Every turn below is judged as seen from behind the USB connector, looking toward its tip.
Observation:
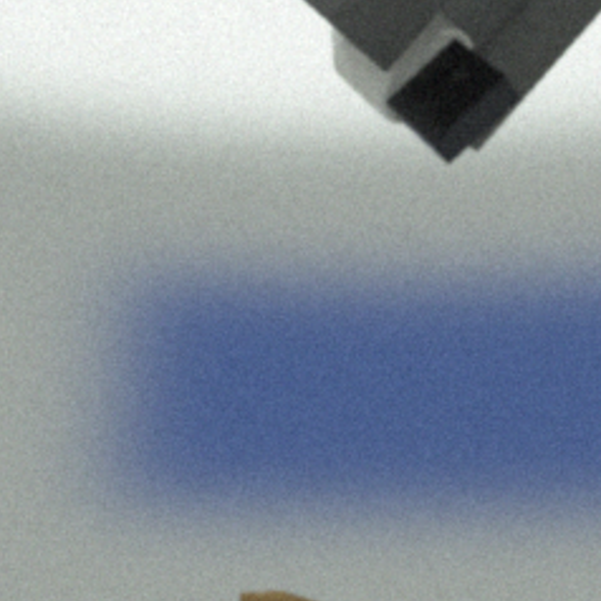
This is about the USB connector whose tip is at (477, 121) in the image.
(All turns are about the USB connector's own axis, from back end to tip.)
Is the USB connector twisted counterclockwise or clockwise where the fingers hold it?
Counterclockwise
